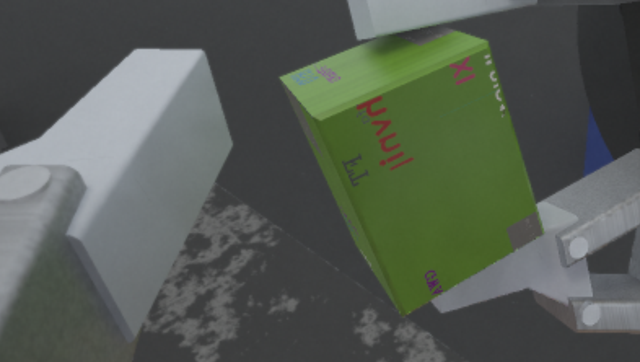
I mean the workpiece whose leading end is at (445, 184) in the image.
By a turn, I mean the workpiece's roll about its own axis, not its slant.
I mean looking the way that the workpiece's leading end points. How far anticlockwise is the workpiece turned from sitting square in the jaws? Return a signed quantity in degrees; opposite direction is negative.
-10
